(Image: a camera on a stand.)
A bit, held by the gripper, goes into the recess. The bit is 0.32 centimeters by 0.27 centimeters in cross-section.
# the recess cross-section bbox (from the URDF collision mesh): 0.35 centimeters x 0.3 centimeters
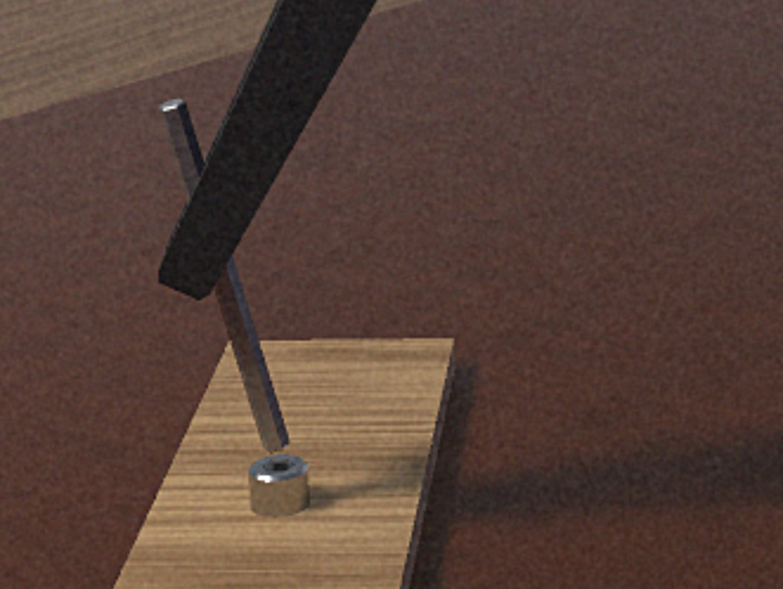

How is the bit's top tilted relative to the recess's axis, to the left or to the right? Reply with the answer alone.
left
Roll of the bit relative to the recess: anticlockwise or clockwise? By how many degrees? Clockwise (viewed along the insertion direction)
Can't tell exactly from this view: somewhere between 5 degrees clockwise and 35 degrees anticlockwise. A closer look or another angle would help.
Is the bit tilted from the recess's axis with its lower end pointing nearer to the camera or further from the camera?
further
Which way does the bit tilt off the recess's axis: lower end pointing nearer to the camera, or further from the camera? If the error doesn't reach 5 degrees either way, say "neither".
neither
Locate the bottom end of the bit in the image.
(277, 446)
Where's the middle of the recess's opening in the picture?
(278, 465)
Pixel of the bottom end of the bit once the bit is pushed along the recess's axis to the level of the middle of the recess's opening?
(278, 465)
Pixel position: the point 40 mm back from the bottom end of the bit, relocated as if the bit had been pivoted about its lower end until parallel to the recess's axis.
(261, 110)
